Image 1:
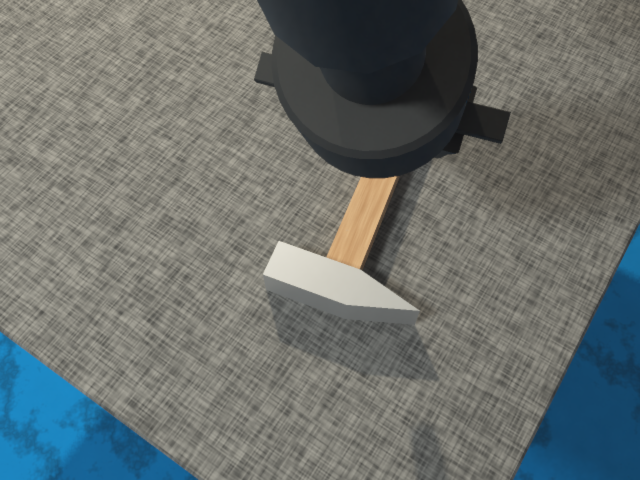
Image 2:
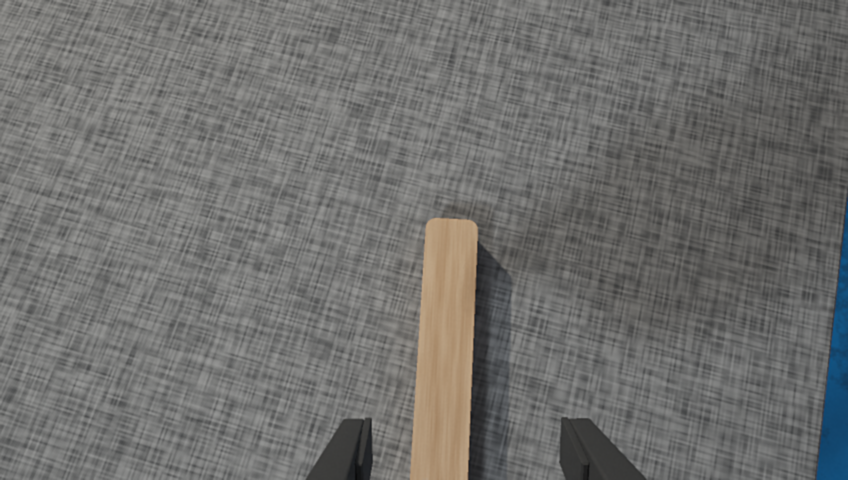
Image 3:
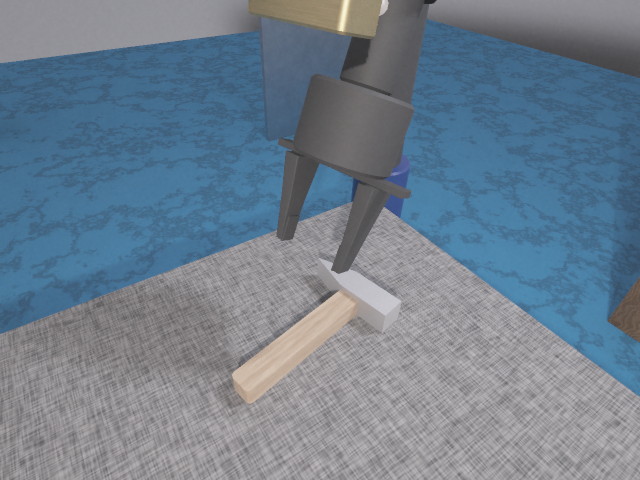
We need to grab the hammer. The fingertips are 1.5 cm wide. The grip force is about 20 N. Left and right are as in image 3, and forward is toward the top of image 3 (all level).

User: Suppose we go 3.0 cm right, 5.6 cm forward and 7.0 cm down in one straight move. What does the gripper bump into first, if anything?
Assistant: Nothing
